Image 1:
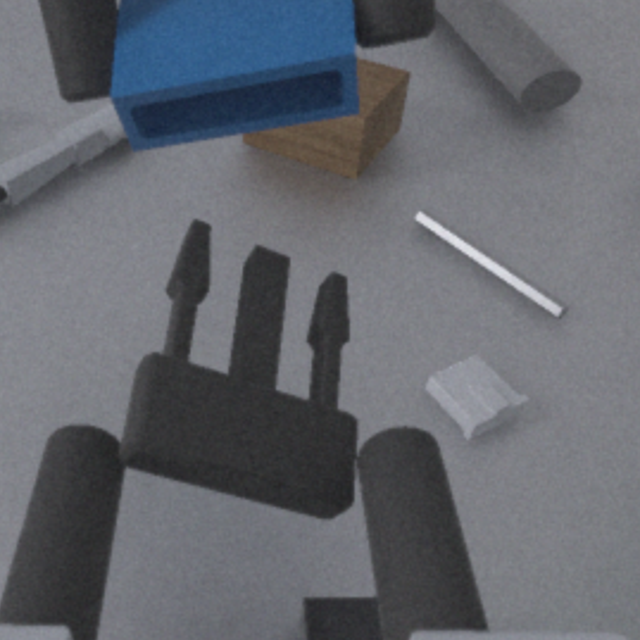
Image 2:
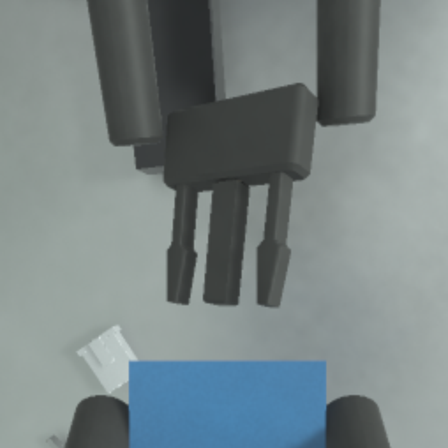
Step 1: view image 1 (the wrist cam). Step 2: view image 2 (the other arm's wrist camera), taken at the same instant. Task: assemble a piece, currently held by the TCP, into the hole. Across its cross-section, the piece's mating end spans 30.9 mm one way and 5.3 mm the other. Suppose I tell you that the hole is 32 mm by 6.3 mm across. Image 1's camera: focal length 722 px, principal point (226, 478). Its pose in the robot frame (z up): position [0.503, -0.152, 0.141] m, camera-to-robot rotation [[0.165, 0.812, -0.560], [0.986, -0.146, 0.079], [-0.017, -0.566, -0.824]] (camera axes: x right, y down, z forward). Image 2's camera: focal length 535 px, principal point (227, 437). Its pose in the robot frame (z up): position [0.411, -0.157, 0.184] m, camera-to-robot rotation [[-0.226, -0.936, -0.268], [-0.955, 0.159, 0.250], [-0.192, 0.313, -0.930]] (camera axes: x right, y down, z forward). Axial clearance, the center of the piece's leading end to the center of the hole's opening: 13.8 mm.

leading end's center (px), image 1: (267, 258)
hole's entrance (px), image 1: (236, 106)
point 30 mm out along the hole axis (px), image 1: (233, 272)
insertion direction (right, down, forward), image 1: [0.02, -0.93, 0.36]
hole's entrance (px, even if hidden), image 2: (227, 362)
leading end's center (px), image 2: (220, 304)
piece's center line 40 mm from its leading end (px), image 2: (238, 113)
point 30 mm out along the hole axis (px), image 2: (227, 200)
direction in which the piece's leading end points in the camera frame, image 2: [-0.10, 0.98, 0.14]
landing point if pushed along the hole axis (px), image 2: (220, 366)
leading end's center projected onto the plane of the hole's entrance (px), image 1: (266, 192)
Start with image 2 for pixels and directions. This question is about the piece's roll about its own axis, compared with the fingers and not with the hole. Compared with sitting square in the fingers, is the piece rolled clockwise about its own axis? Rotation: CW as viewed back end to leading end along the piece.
yes
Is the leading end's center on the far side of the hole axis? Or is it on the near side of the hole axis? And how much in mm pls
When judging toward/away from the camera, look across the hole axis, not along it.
far side, 18.4 mm
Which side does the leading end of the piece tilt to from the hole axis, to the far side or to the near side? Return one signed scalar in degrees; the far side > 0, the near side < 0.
3
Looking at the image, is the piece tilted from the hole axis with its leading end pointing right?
no
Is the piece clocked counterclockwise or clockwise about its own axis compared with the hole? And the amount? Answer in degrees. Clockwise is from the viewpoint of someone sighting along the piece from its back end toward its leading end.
clockwise, 34 degrees
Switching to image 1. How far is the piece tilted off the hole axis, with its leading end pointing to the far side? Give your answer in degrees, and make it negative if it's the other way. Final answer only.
2
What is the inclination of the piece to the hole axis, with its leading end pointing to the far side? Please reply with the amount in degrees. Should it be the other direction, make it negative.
2
